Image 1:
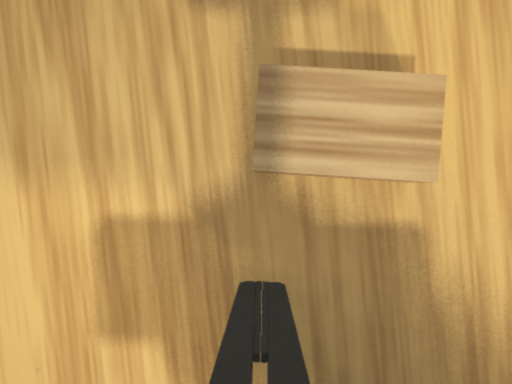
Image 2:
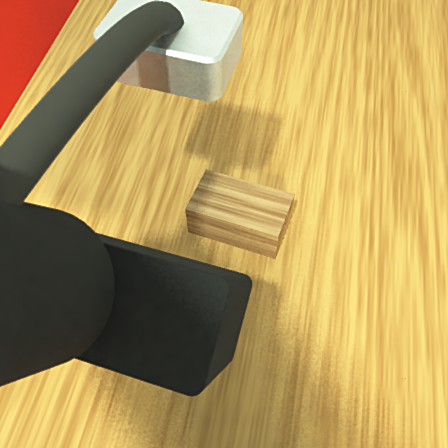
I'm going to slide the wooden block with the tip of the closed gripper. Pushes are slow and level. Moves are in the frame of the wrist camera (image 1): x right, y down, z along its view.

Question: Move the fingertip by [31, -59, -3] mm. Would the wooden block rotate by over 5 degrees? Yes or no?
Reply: No
